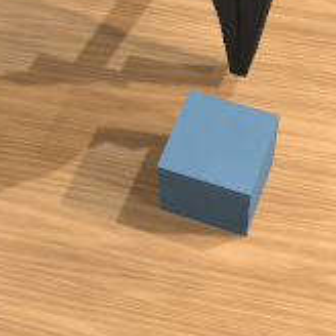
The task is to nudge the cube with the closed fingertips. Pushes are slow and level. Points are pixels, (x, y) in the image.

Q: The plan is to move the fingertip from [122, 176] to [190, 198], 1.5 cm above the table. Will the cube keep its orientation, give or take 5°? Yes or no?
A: No

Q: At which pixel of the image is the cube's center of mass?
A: [218, 164]

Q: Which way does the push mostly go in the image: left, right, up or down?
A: right
